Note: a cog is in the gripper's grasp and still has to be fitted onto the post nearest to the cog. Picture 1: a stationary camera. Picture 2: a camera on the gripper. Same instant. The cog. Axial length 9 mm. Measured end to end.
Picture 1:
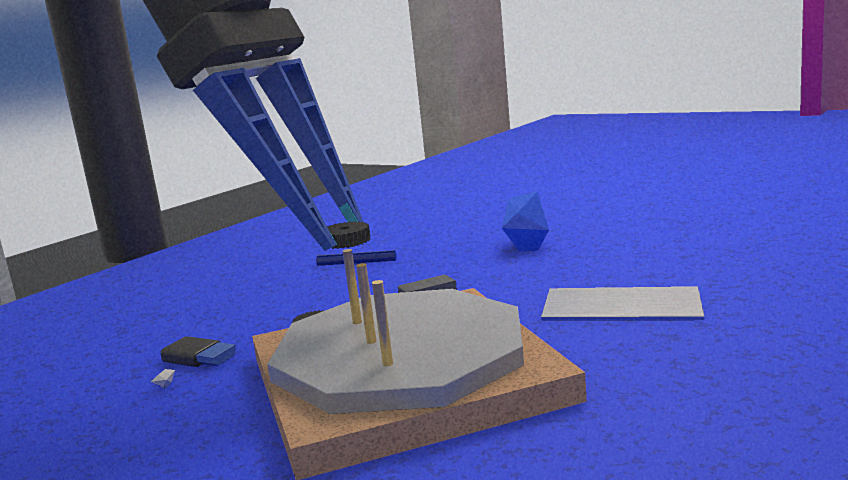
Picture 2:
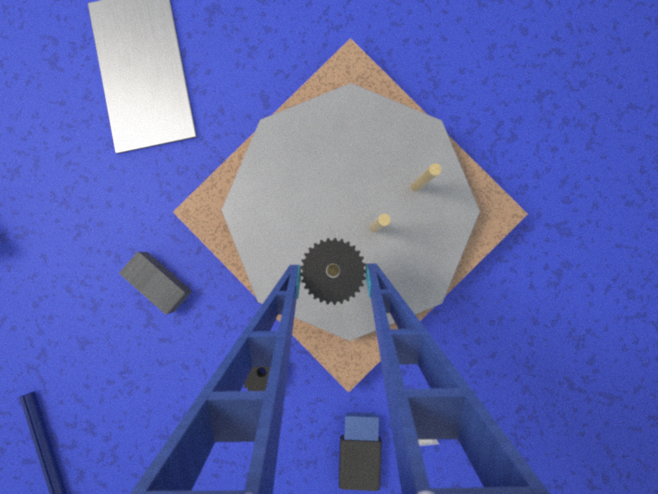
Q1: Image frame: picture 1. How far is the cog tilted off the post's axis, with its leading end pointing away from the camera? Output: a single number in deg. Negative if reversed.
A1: 0.0
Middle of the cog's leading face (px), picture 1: (346, 241)
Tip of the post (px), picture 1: (347, 250)
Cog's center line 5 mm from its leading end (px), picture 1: (345, 234)
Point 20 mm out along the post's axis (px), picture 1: (343, 221)
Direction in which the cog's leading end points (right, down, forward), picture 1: [0.11, 0.96, 0.28]
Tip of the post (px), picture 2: (333, 270)
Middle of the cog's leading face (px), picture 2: (333, 270)
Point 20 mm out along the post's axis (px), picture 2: (333, 271)
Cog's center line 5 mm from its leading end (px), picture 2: (333, 270)
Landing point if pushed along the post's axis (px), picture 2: (333, 270)
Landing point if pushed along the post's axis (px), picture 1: (347, 250)
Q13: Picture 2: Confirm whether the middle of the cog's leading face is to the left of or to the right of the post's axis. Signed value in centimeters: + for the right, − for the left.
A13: 0.0
